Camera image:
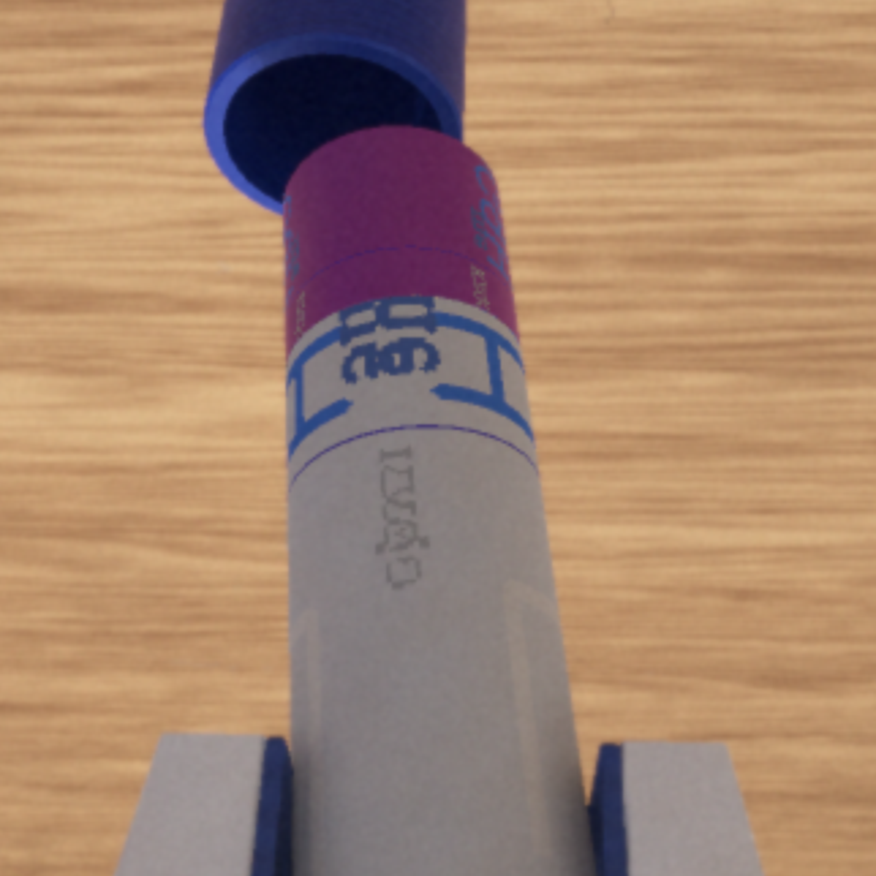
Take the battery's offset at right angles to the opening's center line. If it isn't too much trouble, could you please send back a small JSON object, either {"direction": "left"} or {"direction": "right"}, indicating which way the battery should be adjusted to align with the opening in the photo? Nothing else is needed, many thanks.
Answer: {"direction": "left"}
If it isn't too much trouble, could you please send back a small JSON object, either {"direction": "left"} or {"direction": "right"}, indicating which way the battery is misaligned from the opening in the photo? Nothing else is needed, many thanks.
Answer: {"direction": "right"}
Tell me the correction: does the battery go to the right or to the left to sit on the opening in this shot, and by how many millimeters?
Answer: To the left, 6.2 millimeters
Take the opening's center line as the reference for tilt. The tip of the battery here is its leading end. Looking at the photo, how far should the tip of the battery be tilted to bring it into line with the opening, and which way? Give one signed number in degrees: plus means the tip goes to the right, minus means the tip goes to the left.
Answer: 6°
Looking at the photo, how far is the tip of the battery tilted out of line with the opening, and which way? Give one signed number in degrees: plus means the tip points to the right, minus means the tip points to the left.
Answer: -6°
